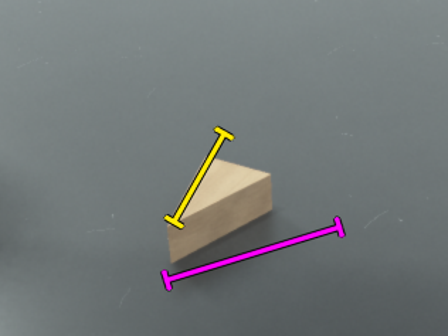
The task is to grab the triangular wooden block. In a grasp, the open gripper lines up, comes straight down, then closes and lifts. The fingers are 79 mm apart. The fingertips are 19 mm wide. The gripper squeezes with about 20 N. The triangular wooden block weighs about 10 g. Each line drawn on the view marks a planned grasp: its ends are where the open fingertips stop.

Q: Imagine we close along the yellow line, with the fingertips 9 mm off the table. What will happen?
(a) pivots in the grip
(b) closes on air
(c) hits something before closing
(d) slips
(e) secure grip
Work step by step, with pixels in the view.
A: Open fingertips: (174, 221) and (224, 133)
Way in: a finger hits the triangular wooden block at (176, 210).
Answer: c
